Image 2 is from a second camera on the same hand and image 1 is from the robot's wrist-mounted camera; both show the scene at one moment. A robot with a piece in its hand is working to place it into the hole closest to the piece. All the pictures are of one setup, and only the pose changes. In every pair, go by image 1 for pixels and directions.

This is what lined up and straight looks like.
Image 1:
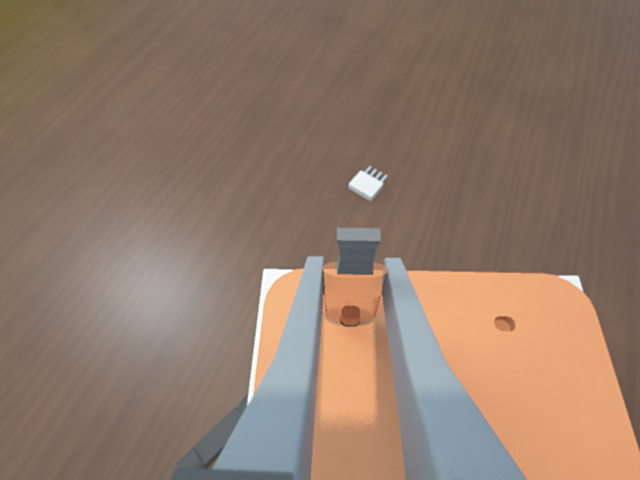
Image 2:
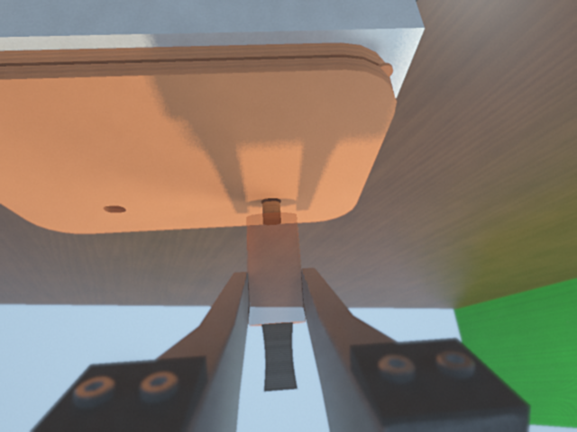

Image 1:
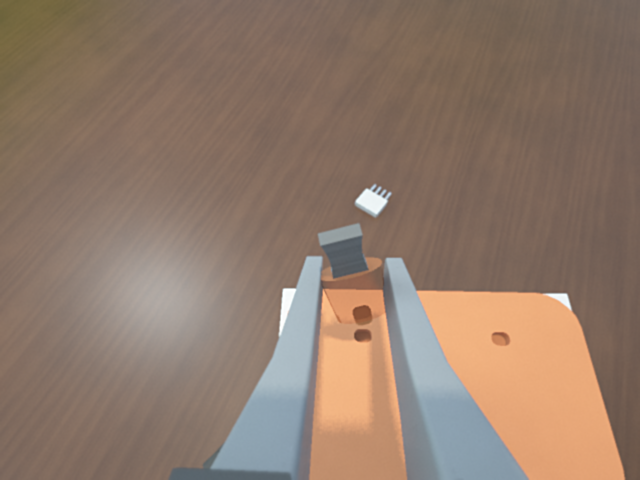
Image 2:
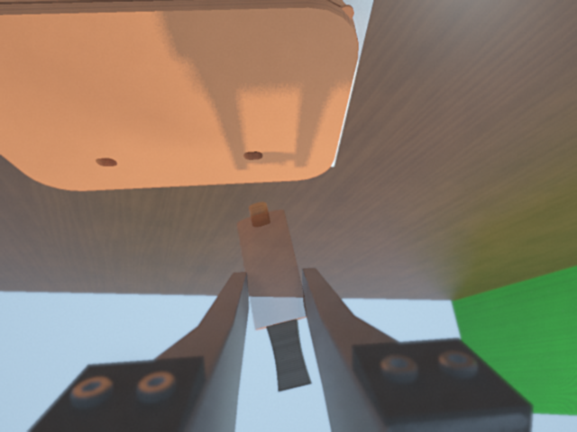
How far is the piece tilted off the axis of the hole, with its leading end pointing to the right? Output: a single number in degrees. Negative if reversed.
+8
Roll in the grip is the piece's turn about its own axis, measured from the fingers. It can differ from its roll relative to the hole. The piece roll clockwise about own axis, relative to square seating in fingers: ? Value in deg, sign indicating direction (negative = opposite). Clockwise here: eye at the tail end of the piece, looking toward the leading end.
-13
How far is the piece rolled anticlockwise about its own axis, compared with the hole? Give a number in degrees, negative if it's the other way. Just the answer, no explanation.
+12

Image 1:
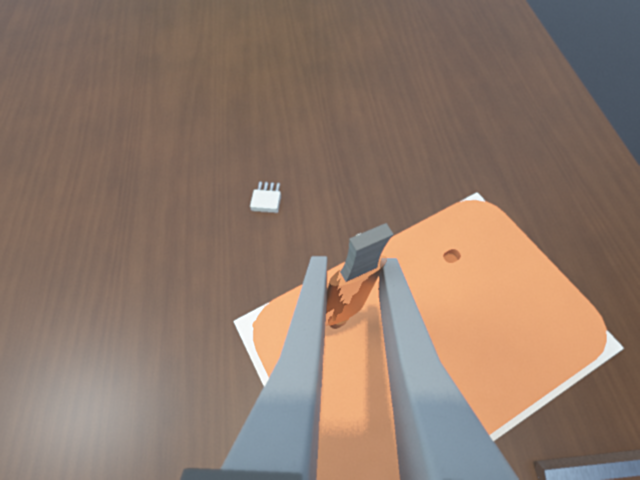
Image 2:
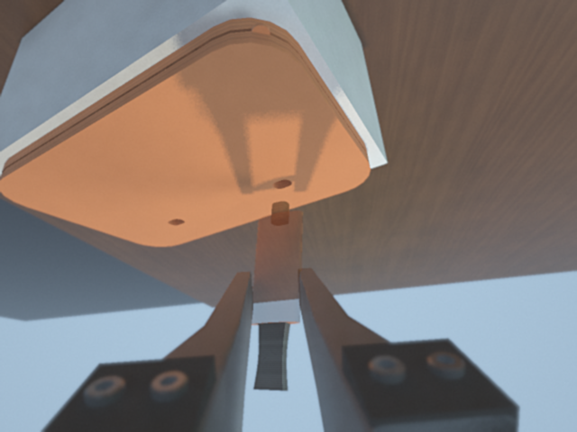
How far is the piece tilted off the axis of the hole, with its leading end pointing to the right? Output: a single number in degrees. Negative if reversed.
-6
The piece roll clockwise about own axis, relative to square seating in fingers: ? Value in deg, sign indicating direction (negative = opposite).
-29
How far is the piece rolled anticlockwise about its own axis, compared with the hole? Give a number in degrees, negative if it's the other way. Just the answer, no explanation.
-2

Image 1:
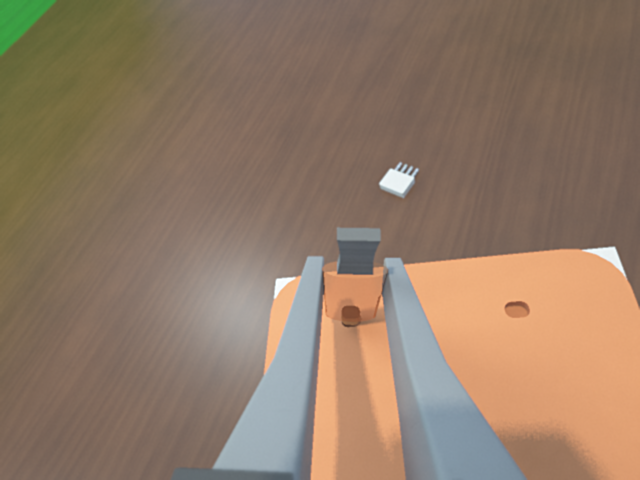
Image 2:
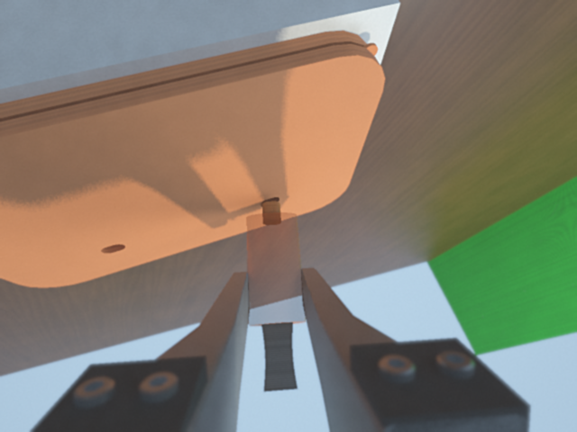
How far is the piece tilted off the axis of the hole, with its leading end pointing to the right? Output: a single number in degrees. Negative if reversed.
-15
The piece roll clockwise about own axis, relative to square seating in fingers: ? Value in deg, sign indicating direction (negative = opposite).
0
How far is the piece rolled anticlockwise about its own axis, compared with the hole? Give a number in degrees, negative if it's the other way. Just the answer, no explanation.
0

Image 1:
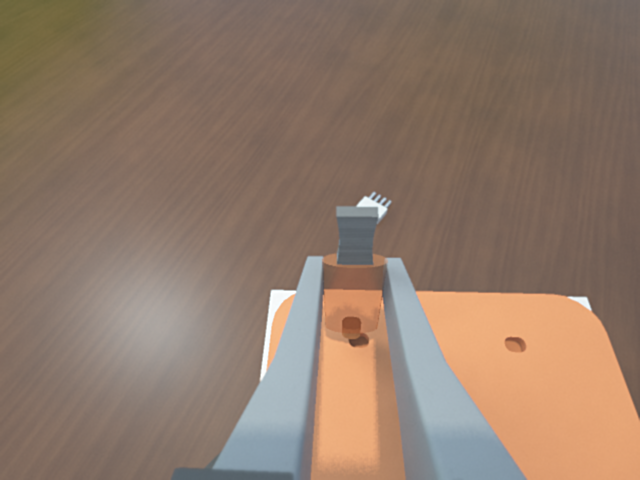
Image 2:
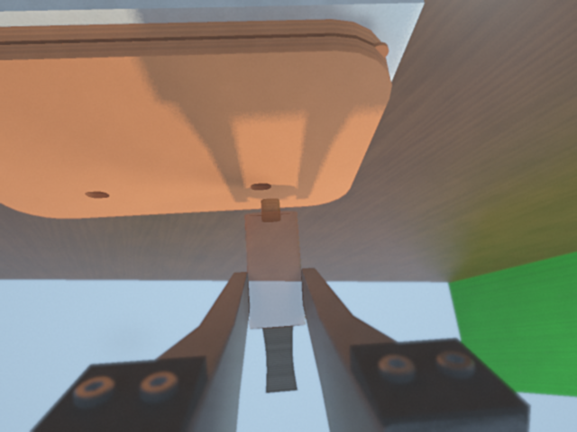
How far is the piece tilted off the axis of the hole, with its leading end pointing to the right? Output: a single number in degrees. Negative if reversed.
+1
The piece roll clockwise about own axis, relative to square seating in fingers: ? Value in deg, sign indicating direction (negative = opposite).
0
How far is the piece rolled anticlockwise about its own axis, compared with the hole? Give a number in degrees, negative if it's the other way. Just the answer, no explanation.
0
